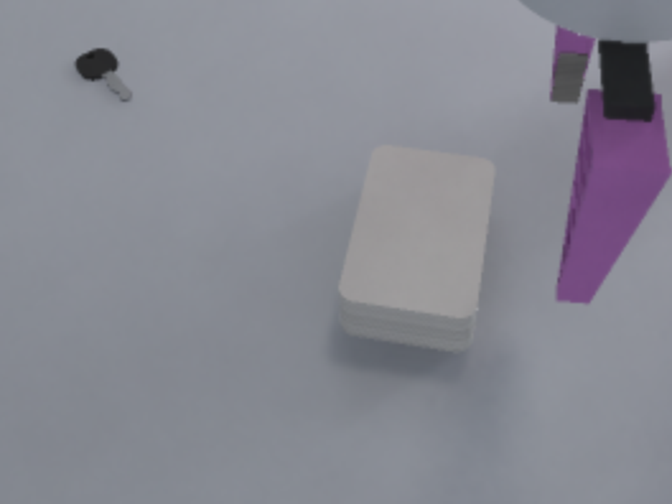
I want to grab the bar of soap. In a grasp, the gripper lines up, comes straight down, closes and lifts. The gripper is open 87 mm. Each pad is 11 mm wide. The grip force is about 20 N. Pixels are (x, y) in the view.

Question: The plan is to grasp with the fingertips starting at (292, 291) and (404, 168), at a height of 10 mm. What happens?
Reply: A finger hits the bar of soap on the way in.
